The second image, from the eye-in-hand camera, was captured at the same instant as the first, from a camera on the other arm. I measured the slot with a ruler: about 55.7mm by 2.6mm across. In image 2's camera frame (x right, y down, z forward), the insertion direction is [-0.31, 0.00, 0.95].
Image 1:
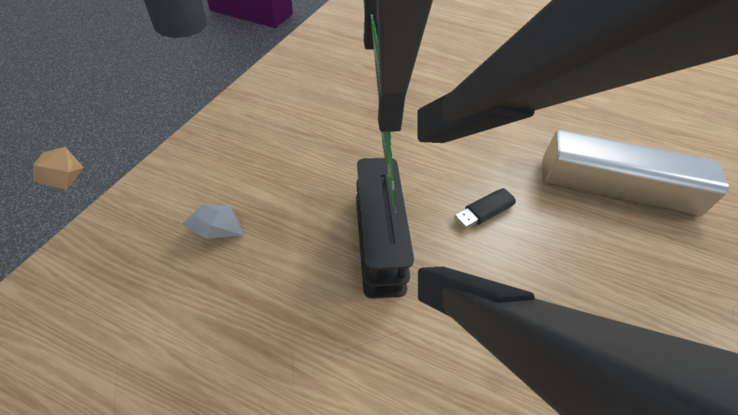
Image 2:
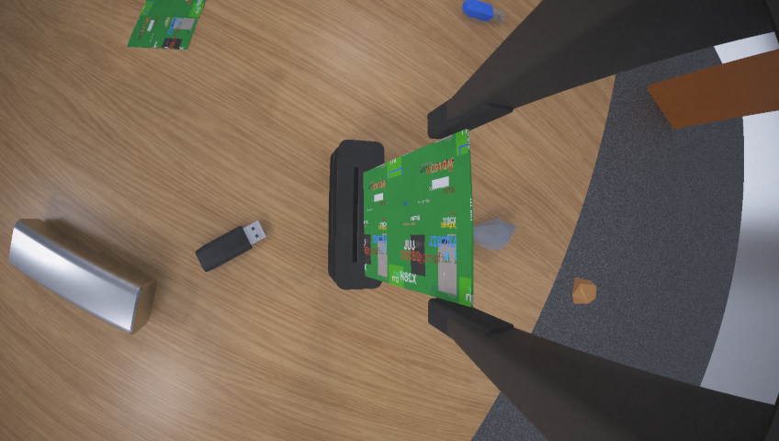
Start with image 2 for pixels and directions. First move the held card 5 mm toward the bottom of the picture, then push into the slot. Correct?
Not yet. That move goes the wrong way. Swing the held card's tail end 8 degrees left and 2 degrees toward the bottom of the picture, pivoting on its tip. Shift the held card 5 mm toward the top of the picture. Then push it straight in.
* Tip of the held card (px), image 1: (388, 176)
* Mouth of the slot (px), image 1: (387, 206)
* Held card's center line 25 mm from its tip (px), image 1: (386, 147)
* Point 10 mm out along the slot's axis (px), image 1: (388, 196)
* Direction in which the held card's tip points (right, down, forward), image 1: [0.09, 0.60, 0.80]
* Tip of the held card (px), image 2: (364, 224)
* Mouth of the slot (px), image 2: (355, 214)
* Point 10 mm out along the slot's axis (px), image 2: (359, 214)
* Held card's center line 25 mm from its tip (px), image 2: (384, 222)
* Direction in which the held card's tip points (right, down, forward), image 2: [-0.43, 0.03, 0.90]
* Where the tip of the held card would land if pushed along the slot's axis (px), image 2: (356, 223)
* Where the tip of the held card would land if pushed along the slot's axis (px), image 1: (386, 200)
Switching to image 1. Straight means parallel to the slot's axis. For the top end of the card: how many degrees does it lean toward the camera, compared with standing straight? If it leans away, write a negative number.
+4°
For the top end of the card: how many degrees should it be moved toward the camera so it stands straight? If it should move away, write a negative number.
-4°
